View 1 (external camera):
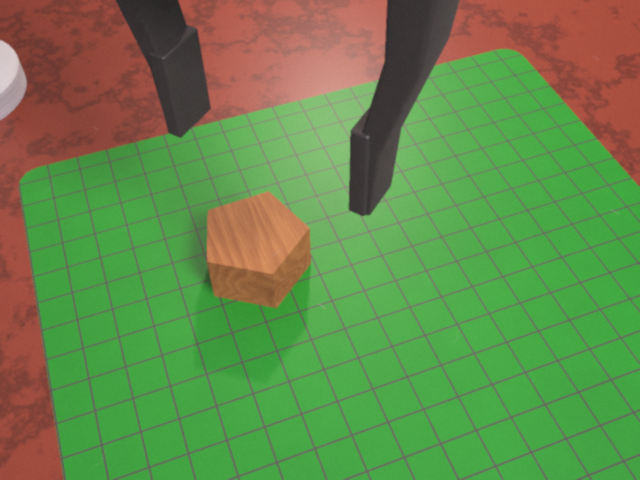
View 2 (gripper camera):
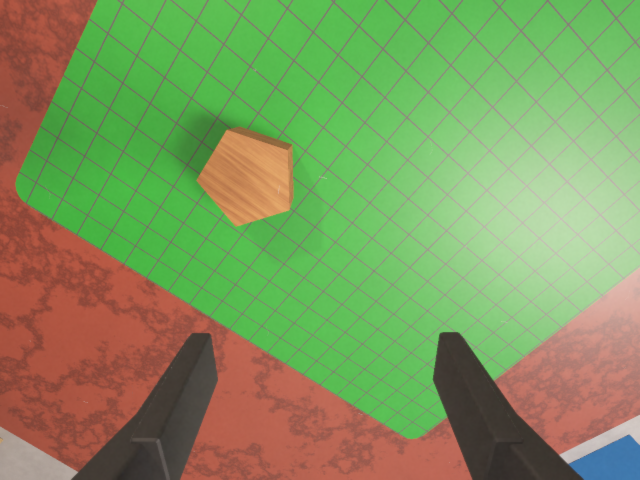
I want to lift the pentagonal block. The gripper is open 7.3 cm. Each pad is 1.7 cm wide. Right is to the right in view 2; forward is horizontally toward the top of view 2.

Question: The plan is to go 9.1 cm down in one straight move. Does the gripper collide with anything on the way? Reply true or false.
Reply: false
